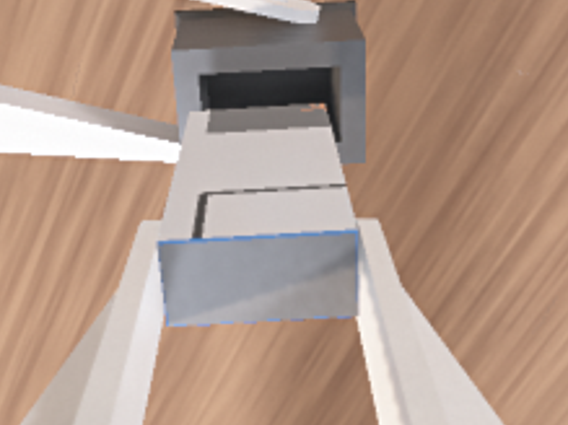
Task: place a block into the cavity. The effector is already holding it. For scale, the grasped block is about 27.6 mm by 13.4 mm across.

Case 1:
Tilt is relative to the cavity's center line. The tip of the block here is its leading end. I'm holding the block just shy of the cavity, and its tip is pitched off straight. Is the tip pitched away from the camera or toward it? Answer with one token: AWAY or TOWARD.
AWAY
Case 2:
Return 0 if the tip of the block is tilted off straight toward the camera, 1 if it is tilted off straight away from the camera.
1
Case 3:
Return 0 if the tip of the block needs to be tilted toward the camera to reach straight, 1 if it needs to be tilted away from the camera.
0
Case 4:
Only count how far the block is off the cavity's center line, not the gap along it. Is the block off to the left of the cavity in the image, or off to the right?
It's off to the left.
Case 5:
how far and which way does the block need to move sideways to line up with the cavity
3.1 mm right
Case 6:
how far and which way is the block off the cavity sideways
3.1 mm left
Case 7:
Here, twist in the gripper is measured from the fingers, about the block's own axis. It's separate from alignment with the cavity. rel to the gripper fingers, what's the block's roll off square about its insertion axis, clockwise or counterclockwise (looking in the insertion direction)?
counterclockwise
